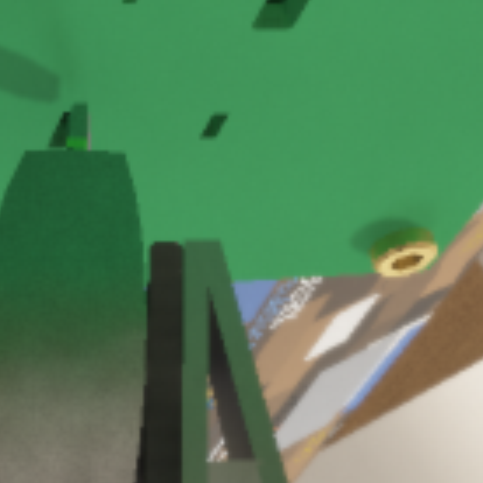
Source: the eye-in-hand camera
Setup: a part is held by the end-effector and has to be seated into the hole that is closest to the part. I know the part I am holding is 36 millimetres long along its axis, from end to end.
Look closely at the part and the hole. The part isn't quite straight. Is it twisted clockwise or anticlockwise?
anticlockwise
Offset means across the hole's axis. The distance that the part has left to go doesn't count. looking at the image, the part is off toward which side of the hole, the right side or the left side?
the right side
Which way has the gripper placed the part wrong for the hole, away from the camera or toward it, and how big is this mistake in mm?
Toward the camera, 3.7 mm.
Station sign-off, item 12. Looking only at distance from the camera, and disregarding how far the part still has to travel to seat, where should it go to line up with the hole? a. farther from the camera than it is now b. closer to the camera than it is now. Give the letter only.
a
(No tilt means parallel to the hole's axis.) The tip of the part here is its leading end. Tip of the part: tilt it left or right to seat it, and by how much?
Left by 13°
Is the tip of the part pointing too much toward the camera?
No
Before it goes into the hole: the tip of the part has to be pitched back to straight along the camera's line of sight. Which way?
Toward the lens
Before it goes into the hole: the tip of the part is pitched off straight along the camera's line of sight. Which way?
Away from the lens
